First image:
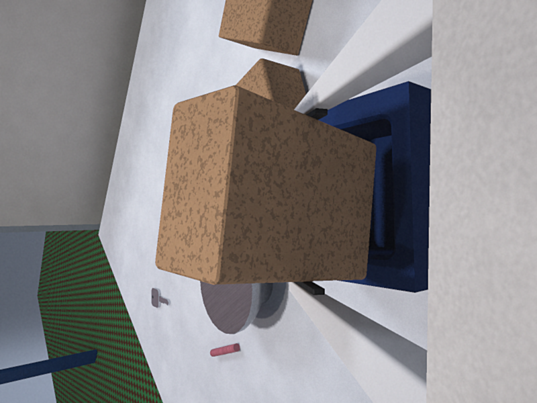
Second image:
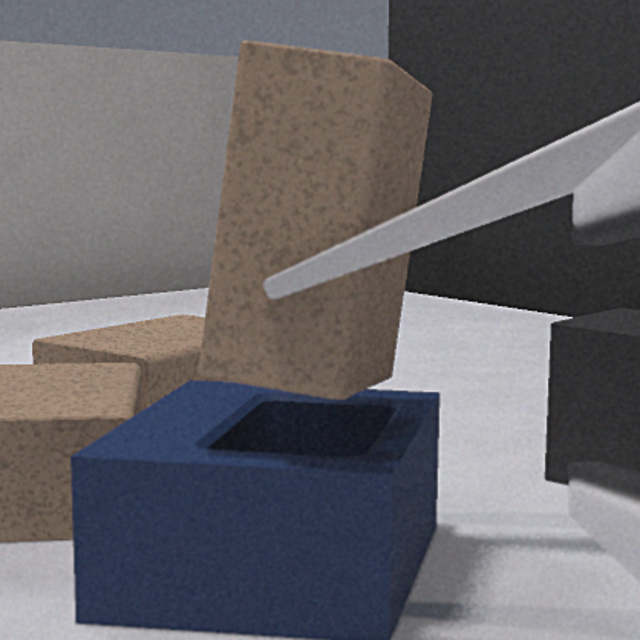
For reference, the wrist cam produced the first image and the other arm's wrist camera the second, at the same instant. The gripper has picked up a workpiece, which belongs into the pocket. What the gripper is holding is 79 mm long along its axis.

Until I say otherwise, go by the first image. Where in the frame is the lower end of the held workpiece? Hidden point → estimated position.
[336, 209]
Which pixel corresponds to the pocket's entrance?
[354, 188]
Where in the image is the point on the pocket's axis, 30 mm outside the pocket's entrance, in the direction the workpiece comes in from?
[310, 186]
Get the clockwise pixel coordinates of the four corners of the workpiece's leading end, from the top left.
[312, 150], [376, 144], [365, 278], [302, 267]
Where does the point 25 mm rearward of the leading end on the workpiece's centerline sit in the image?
[301, 203]
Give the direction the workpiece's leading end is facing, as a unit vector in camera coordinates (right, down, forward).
[0.72, 0.12, 0.69]
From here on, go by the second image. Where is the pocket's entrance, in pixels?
[307, 421]
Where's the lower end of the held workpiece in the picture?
[302, 377]
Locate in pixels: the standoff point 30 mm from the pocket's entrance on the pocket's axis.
[307, 310]
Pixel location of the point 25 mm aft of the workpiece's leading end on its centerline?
[315, 281]
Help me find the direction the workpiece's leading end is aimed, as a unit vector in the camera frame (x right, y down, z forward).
[-0.15, 0.99, 0.09]
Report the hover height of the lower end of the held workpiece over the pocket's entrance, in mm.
14.1
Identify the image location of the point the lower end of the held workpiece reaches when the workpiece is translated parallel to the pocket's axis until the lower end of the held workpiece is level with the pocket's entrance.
[301, 430]
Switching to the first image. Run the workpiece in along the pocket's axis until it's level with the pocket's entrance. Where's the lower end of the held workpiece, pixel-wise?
[356, 209]
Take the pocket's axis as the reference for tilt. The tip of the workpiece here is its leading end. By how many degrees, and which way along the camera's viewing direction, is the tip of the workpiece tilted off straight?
6° away from the camera
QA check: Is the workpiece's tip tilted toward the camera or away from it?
The tip is tilted 6° away from the camera.
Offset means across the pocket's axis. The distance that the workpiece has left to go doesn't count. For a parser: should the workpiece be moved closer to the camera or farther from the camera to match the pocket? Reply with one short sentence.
It should be moved farther from the camera.
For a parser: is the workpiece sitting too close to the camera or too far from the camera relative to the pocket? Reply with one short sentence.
It is too close to the camera.
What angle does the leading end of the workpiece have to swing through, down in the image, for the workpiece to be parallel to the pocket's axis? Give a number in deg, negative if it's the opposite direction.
-6
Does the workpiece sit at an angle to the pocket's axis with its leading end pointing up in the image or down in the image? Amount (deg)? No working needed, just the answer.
6° down
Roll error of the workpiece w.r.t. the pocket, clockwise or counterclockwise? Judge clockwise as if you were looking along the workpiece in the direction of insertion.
clockwise
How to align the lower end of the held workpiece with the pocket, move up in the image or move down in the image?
up
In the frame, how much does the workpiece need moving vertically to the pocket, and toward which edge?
10.0 mm, toward the top edge
